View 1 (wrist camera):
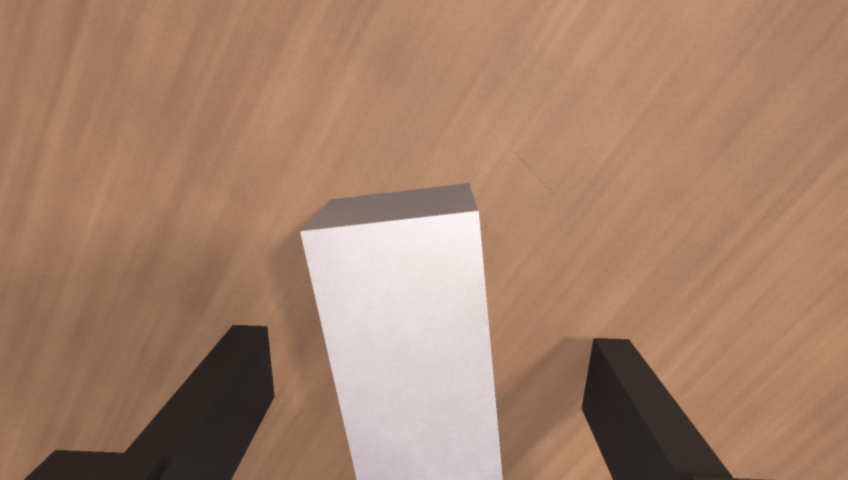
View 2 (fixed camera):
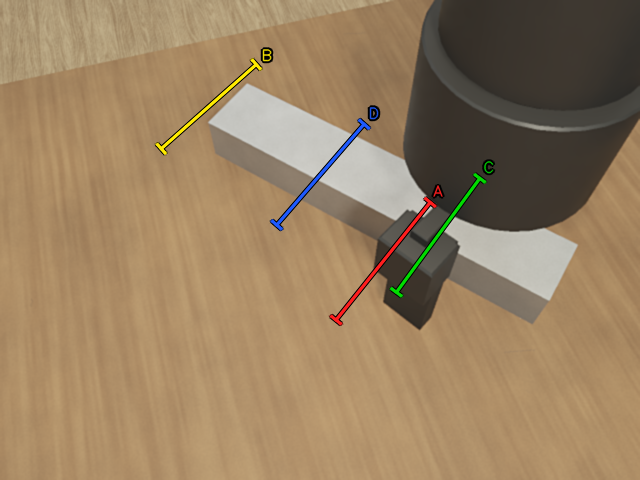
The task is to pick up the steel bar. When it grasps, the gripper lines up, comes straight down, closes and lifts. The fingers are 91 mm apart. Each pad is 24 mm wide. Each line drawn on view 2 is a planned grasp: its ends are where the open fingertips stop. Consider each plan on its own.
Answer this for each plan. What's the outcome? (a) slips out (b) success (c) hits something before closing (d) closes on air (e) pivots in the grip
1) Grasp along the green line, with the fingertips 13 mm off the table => e
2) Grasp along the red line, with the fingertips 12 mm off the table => c
